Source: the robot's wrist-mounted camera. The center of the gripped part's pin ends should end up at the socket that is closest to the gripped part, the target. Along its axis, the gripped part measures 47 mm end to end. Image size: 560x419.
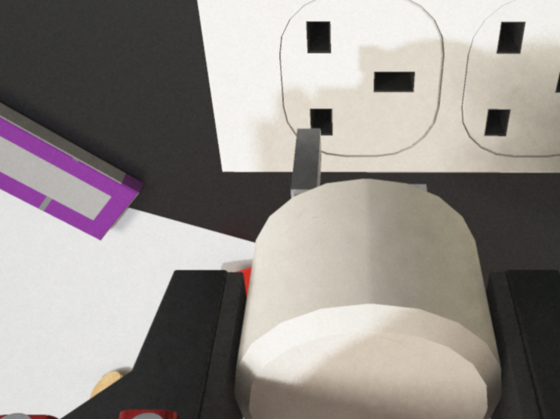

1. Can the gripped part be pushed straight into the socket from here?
Yes. It's lined up and straight, so push it straight in.
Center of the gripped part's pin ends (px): [363, 191]
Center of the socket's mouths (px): [361, 81]
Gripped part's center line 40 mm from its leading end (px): [367, 366]
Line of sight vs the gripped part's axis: 38 degrees
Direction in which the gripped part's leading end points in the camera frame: [0.00, -0.64, 0.76]
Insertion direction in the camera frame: [0.00, -0.64, 0.76]
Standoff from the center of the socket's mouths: 40.5 mm
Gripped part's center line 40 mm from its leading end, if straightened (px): [365, 366]
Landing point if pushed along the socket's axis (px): [361, 81]
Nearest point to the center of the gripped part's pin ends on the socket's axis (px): [363, 191]
